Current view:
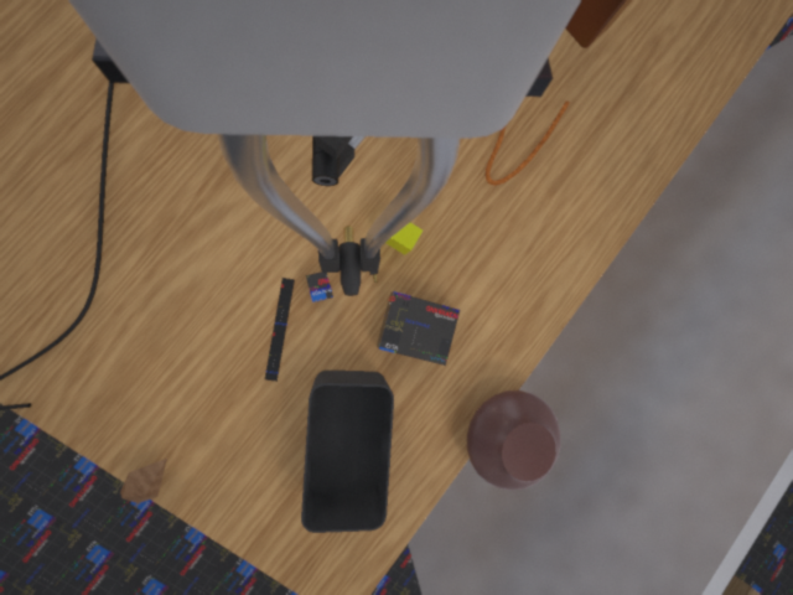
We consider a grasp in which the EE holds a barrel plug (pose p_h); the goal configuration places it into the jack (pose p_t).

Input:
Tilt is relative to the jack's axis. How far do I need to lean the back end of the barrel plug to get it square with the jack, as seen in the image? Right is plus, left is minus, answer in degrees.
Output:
-2.9°

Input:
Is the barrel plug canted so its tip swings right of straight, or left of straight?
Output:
Left

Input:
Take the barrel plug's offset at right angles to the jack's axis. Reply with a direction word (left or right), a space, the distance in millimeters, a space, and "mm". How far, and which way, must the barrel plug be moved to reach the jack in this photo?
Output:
left 13 mm

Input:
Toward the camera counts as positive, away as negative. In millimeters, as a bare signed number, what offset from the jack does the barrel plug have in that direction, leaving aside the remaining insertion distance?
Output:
-8

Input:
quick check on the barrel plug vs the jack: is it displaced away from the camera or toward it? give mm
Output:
away from the camera, 8 mm

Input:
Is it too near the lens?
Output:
No

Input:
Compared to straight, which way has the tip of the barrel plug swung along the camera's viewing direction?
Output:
Away from the camera

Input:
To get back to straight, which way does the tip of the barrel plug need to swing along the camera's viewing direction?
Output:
Toward the camera
